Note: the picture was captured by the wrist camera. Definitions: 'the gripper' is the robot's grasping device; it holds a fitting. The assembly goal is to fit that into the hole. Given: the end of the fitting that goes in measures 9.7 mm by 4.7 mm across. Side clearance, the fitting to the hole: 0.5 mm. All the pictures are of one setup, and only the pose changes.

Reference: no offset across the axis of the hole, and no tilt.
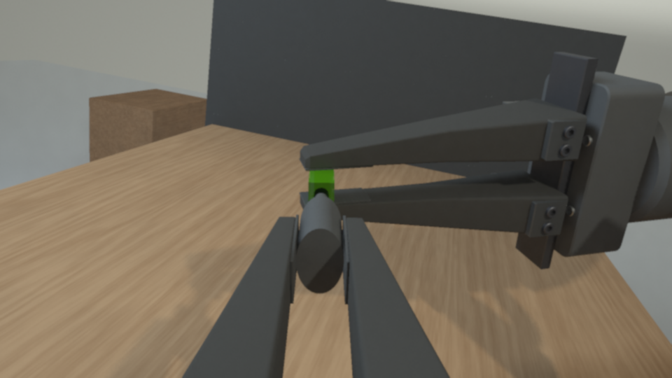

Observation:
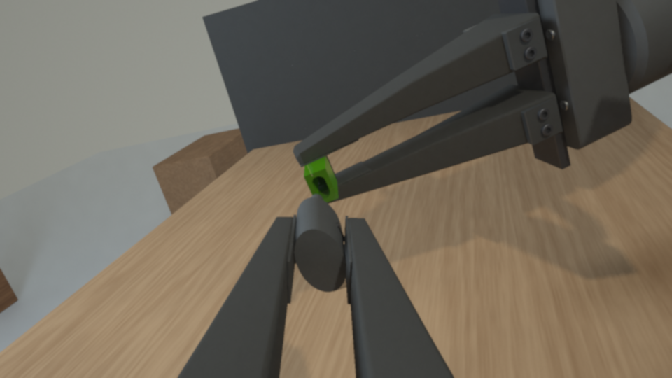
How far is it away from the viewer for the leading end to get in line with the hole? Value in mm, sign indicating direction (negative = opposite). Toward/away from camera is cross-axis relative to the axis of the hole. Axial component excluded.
+3.2

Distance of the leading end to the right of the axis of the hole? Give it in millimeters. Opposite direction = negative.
-1.0

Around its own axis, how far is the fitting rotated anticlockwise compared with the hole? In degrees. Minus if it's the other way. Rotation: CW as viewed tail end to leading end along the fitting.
-1

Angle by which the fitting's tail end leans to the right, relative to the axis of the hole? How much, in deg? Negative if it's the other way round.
+1

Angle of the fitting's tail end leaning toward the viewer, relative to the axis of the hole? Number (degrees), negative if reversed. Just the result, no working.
+2
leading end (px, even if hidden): [318, 205]
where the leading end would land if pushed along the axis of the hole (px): [319, 180]
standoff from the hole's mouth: 23.3 mm

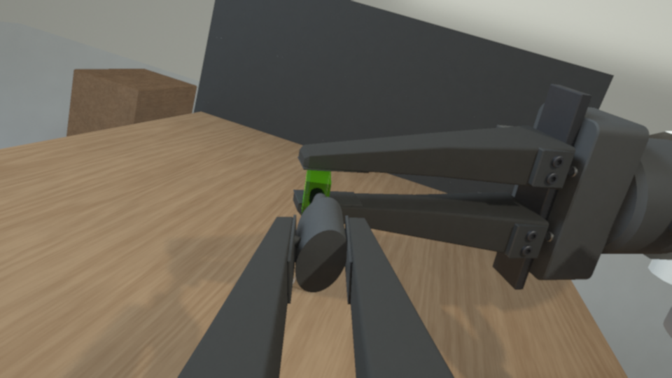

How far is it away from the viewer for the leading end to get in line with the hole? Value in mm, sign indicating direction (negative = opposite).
+1.8

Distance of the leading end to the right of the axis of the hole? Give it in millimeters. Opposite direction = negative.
+0.7

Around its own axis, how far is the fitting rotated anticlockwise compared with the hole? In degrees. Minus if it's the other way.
-14

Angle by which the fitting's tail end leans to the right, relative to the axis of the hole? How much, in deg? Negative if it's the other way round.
+2

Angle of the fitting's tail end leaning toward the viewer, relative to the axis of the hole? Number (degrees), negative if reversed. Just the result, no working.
0
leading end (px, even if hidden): [317, 204]
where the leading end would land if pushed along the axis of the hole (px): [318, 196]
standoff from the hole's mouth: 7.7 mm

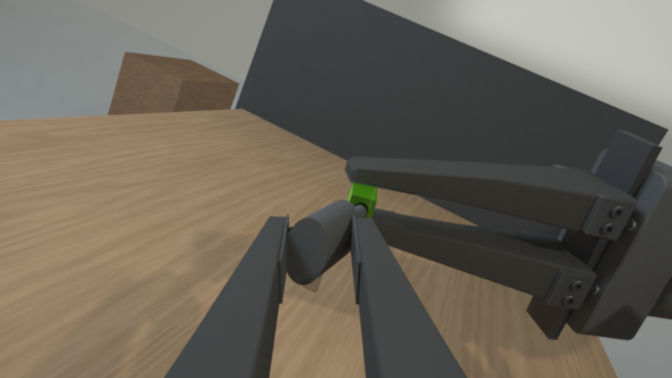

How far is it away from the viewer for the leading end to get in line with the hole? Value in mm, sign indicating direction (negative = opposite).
0.0

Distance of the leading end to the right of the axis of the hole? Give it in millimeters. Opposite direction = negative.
0.0

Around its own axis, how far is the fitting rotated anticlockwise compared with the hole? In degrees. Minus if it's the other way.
0

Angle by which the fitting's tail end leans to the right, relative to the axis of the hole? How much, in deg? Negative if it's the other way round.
-22

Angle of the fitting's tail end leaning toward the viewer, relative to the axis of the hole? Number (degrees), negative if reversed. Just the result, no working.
+6
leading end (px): [358, 216]
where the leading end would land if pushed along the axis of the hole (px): [358, 215]
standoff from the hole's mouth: 1.3 mm

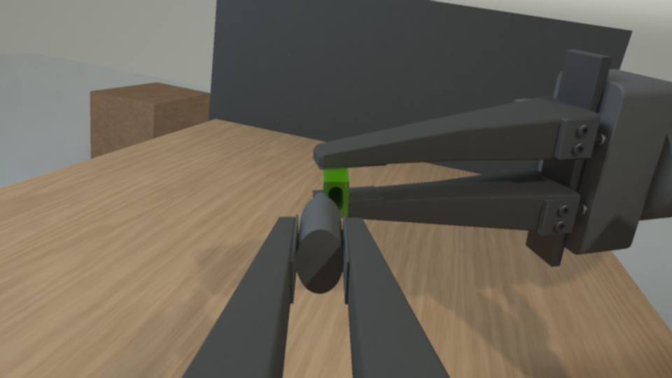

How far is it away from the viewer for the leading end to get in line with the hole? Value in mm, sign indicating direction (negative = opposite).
+0.1

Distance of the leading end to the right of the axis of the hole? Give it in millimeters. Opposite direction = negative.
-5.6

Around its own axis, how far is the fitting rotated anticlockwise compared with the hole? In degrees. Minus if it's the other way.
0

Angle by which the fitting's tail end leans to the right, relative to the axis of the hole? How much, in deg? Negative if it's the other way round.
0

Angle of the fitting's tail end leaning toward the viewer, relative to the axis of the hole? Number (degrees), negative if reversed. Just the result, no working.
0
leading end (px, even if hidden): [321, 203]
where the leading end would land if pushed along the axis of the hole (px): [321, 199]
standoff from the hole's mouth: 3.7 mm

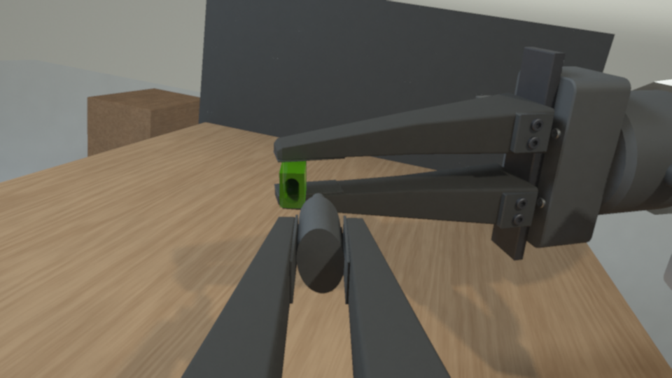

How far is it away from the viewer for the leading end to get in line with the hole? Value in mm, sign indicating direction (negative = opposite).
-0.4

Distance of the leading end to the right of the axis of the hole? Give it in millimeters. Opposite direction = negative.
+10.8

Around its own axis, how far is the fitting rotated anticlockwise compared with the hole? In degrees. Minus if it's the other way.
+7

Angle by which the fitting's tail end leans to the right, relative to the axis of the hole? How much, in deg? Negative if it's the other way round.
+1

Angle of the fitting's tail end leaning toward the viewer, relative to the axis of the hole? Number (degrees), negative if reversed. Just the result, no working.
0
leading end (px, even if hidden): [318, 204]
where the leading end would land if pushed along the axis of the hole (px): [319, 194]
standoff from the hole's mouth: 9.5 mm

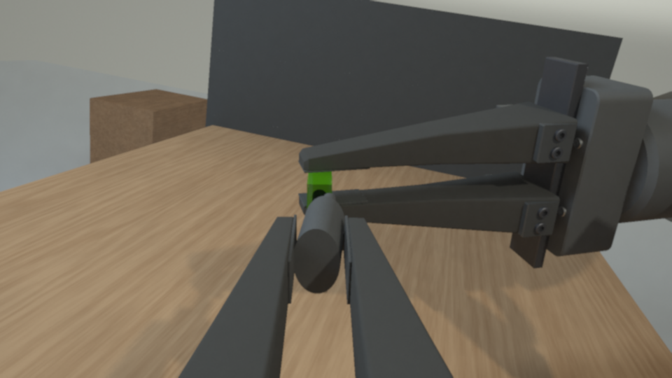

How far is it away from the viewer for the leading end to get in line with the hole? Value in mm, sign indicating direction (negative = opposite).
+3.1

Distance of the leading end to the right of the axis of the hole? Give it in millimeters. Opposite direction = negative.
+3.9

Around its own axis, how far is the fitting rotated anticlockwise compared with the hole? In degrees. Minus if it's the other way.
0

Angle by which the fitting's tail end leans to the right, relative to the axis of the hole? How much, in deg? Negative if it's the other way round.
-6

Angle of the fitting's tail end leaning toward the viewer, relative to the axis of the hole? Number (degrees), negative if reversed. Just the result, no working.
0
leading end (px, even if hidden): [329, 204]
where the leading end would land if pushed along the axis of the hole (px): [329, 194]
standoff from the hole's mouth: 9.2 mm
